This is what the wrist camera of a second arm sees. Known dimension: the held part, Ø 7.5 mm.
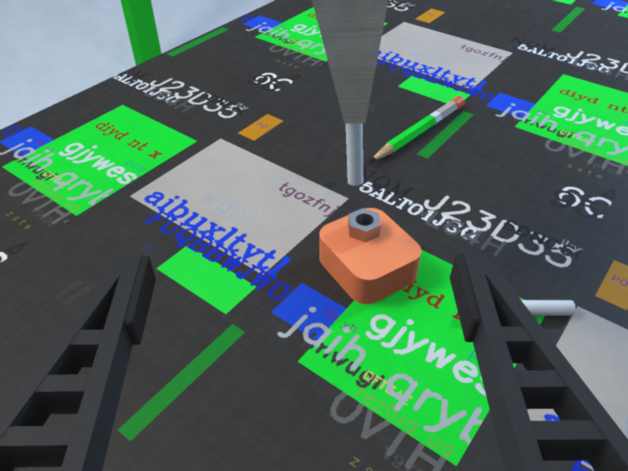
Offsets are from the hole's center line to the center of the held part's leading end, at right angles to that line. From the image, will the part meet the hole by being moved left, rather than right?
No

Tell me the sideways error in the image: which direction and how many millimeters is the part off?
Left, 5.8 mm

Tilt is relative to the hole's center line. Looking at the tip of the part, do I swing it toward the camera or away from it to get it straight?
Away

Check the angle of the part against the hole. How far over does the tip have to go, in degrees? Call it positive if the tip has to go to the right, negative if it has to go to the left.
-4°

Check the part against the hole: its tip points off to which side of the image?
Right

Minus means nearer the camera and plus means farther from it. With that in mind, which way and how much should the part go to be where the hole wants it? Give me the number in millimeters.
+5.2 mm

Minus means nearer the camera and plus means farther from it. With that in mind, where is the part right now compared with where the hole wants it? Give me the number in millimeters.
-5.2 mm
